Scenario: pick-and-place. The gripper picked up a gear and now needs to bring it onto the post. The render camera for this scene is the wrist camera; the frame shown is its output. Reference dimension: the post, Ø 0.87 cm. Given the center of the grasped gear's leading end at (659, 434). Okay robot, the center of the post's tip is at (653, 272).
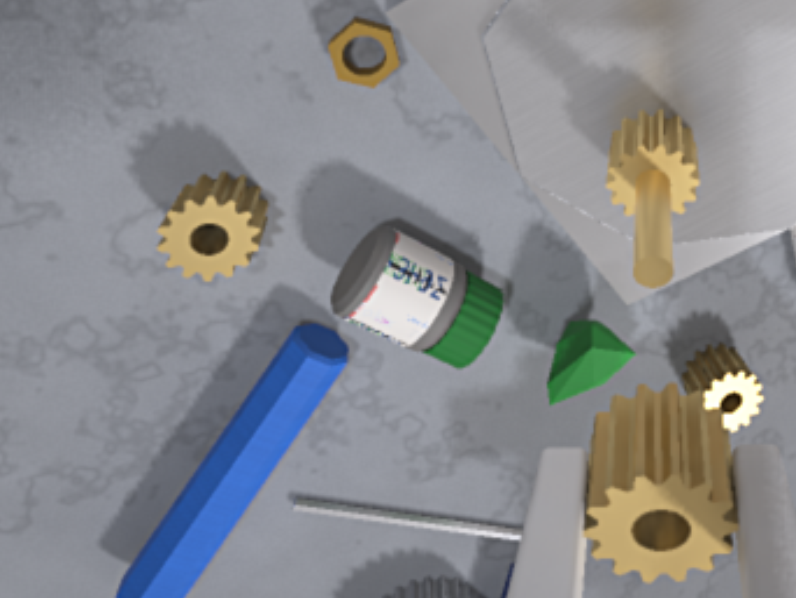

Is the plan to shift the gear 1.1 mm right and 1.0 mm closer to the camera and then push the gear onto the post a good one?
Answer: Not yet. That move goes the wrong way. Swing the gear's rear end 4° farther from the camera, pivoting on its leading end. Shift the gear 1.1 mm left and 1.0 mm closer to the camera. Then slide it straight on.
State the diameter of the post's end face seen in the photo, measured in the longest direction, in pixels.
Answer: 41
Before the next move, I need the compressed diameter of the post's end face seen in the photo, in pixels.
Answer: 32
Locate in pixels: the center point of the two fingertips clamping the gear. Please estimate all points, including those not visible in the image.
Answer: (660, 473)
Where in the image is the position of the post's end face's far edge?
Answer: (653, 288)
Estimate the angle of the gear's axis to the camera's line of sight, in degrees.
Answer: 48
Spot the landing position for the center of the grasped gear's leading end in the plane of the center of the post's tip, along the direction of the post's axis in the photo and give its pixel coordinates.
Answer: (658, 276)
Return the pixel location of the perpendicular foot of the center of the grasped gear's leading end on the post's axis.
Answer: (653, 430)
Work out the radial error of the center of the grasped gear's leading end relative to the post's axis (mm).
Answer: 1.5
